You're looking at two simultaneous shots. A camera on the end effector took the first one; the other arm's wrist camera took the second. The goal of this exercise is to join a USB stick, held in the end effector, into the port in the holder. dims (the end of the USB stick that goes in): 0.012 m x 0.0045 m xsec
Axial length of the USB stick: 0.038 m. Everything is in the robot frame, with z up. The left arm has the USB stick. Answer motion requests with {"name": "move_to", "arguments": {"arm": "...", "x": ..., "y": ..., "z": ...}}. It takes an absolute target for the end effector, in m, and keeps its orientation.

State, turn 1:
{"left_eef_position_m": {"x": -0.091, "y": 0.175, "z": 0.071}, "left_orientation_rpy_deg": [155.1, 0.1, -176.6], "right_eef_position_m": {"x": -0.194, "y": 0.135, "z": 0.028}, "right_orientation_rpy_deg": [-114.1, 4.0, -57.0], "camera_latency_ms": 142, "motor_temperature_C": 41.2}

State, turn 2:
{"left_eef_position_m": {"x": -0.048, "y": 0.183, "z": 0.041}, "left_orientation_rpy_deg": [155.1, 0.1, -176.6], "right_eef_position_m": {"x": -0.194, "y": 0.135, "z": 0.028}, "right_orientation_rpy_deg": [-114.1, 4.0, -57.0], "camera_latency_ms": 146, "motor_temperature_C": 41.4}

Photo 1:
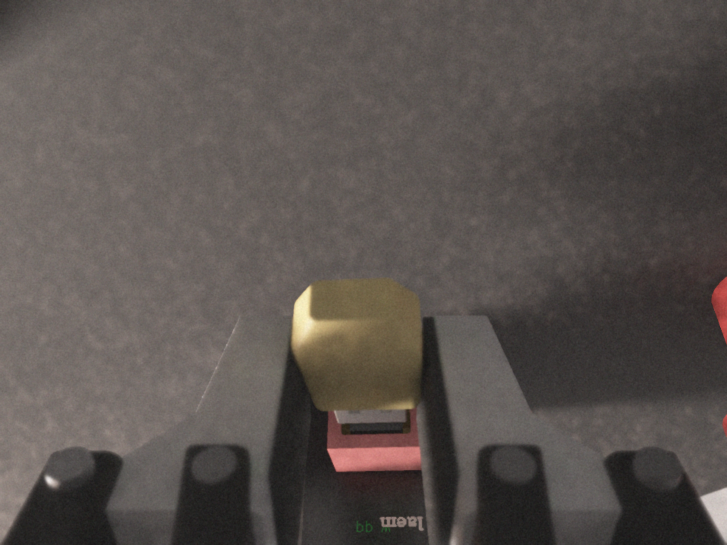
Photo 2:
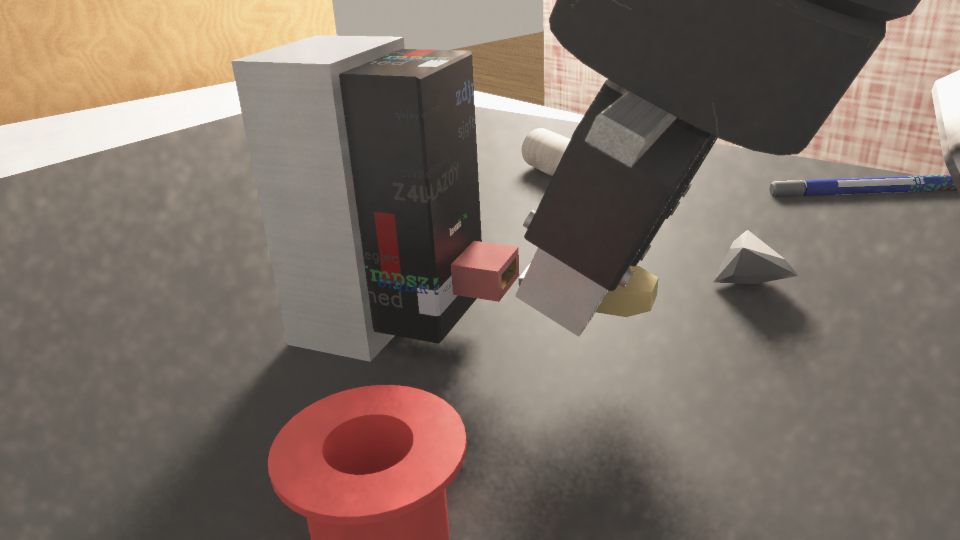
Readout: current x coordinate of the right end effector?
-0.194 m
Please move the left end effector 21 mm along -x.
{"name": "move_to", "arguments": {"arm": "left", "x": -0.069, "y": 0.183, "z": 0.041}}
